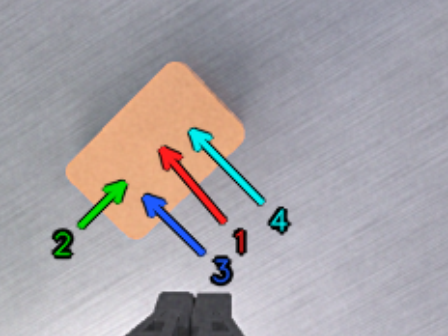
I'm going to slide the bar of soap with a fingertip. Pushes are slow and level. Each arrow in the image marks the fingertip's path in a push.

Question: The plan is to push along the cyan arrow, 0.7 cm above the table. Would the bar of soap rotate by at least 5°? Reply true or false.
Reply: true
